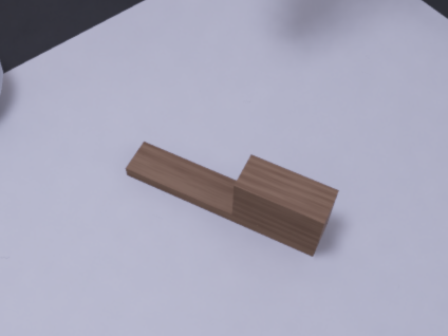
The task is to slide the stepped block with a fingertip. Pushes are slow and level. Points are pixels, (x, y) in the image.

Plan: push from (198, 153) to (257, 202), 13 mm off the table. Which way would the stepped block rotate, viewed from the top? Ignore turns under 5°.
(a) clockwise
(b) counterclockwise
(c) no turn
c
